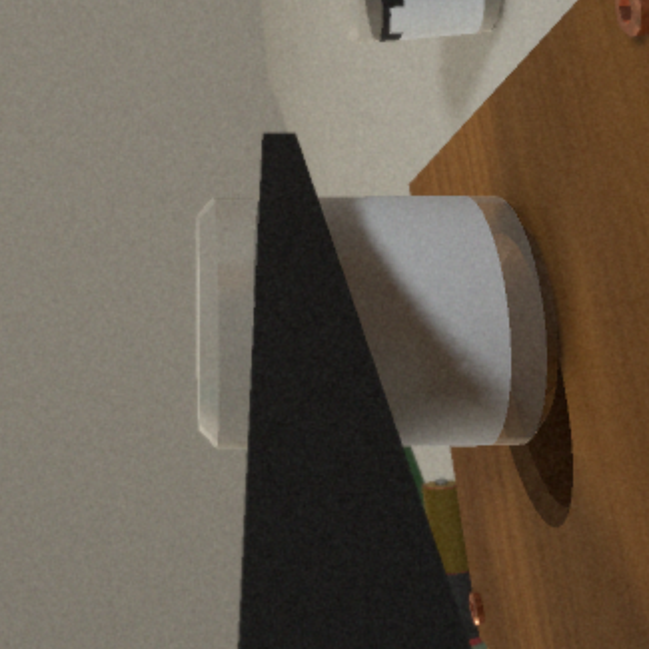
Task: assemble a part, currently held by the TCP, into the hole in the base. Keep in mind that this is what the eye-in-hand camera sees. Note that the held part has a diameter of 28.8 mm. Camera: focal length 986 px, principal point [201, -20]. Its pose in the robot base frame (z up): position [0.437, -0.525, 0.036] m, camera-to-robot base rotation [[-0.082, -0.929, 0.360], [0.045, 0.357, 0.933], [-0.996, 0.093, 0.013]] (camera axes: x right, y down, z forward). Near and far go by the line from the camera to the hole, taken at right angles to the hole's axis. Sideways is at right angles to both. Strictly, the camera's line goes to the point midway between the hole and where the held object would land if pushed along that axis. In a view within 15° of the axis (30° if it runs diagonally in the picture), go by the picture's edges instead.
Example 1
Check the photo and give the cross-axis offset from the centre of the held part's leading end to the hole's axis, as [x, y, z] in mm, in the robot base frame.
[-6.8, 9.3, 0.0]
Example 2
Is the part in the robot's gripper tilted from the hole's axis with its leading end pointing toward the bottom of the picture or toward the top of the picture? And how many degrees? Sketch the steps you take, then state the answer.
Leading end at [519, 315]
30 mm back along its center line: [276, 317]
If it were straight, that would be at [276, 336]
The difference has a component of 18.8 px toward the top of the picture
At about 8.63 px/mm, that's 18.8 / 8.63 = 2.2 mm
Its tail end leans asin(2.2 / 30) = 4° that way, so its leading end points toward the bottom of the picture
Answer: Down, 4°
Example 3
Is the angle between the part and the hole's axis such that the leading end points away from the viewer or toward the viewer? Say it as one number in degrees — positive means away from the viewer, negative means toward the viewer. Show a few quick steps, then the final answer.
If it were straight, the part would be seen about 75° from end-on
It's seen about 72° from end-on
Its tail end leans 75 - 72 = 3° toward the viewer, so its leading end points away from the viewer
Answer: +3
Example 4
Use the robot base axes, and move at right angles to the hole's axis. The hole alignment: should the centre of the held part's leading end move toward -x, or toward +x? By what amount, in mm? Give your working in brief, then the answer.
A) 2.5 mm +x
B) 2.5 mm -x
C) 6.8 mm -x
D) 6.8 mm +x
Move toward the bottom of the picture ≈ 6.7 mm, along [-1.00, -0.01, 0.00]
Move away from the viewer ≈ 9.4 mm, along [-0.01, 1.00, 0.00]
x: 6.7 × -1.0 + 9.4 × -0.01 = -6.8 mm
Answer: C
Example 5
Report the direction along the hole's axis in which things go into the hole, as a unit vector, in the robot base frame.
[0.00, 0.00, -1.00]
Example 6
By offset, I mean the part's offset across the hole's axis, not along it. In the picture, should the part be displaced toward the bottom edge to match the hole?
Yes
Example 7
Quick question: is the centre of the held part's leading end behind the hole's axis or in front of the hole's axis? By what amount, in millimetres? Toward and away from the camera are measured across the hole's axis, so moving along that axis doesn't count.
In front, 9.4 mm
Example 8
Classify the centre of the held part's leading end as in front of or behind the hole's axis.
In front
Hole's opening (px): [522, 372]
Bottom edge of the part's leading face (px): [533, 425]
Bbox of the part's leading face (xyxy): [488, 212, 558, 424]
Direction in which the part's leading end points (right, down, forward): [1.00, 0.00, 0.02]
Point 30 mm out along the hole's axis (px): [291, 393]
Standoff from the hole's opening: 1.4 mm
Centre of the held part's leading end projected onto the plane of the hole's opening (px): [530, 314]
